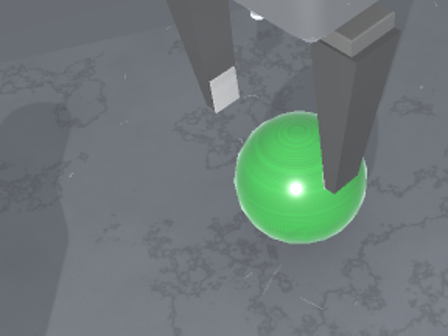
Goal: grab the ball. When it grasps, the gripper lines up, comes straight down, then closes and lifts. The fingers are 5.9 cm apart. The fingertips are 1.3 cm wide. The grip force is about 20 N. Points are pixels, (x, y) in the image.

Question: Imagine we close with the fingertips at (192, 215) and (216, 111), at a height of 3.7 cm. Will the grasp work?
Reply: No
